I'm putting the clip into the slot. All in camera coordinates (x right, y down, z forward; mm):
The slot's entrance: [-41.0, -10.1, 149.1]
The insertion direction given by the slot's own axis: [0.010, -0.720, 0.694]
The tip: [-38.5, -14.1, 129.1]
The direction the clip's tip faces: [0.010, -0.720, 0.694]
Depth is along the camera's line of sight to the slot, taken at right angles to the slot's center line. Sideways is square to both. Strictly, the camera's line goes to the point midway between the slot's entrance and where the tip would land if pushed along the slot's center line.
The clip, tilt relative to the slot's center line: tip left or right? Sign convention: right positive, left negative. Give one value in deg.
0
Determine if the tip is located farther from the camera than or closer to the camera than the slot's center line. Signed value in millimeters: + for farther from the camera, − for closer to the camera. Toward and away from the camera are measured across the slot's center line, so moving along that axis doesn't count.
-17
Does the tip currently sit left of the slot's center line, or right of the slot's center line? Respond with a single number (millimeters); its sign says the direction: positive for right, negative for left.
-5
